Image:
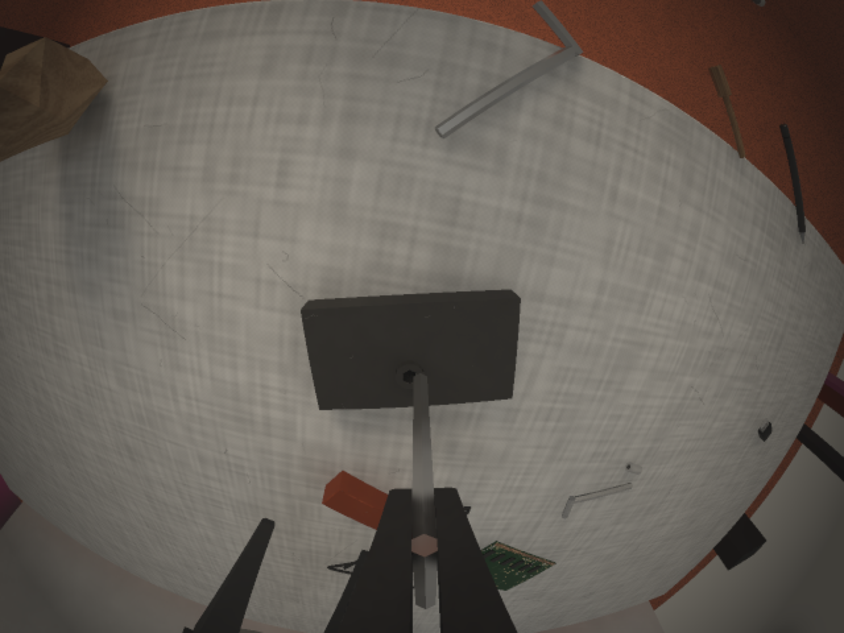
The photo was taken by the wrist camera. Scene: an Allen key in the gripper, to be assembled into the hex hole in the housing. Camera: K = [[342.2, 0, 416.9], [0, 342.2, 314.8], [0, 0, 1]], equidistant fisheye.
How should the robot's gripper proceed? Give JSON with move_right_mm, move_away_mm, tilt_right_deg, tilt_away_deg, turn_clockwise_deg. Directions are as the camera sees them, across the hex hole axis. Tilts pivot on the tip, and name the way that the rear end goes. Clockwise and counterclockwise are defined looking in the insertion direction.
{"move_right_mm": -4.4, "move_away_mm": 2.8, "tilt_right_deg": 2, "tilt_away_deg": 1, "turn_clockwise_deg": -1}
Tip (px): (420, 379)
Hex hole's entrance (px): (409, 377)
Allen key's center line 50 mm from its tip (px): (422, 462)
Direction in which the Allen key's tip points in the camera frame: [0.00, -0.32, 0.95]
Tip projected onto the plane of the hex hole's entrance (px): (419, 370)
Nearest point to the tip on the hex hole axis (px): (410, 385)
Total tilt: 3°
